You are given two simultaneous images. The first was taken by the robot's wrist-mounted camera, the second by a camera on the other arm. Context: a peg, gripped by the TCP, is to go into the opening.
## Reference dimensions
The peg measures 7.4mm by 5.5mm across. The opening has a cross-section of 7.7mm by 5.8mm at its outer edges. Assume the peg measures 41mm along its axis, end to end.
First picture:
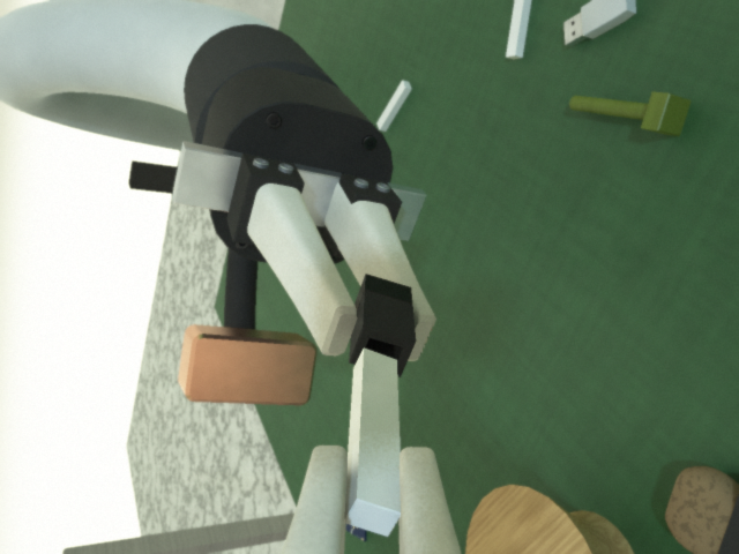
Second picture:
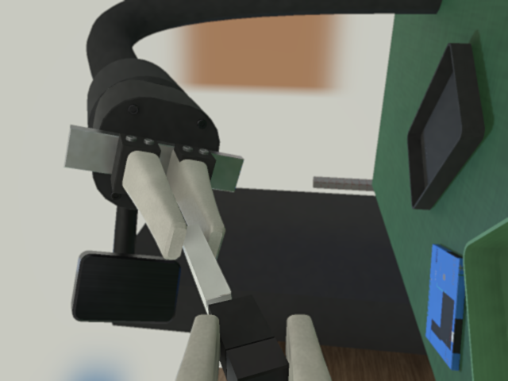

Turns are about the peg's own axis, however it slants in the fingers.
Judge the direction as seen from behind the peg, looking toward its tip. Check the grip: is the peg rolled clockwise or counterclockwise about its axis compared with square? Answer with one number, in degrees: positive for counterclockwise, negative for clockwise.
-22
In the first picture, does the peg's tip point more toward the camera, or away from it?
away
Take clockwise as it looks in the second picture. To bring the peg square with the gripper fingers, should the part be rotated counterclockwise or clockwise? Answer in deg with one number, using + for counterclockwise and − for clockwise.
-22
